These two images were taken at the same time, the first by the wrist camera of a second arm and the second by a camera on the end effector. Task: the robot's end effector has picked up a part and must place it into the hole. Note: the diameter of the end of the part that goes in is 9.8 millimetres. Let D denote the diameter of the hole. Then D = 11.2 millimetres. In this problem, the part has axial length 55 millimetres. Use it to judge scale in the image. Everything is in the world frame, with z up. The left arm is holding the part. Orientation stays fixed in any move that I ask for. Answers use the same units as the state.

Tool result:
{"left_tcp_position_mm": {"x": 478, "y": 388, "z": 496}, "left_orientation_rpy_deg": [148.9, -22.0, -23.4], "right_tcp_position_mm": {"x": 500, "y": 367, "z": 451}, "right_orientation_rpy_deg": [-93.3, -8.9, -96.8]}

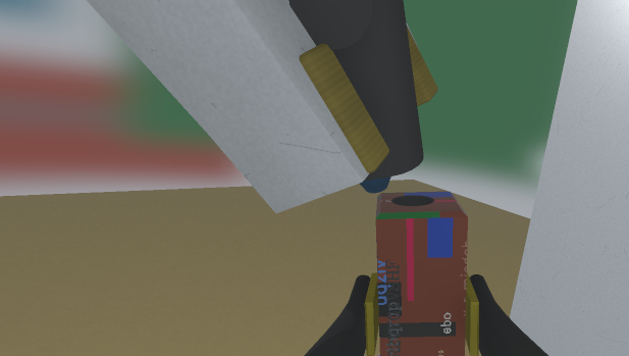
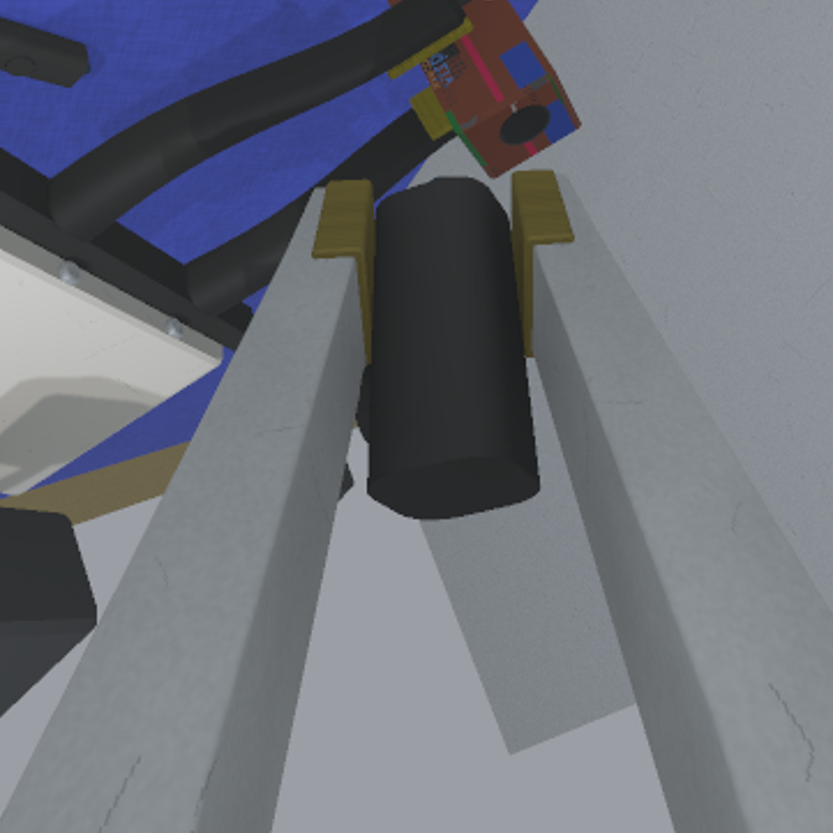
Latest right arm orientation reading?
[-93.3, -8.9, -96.8]
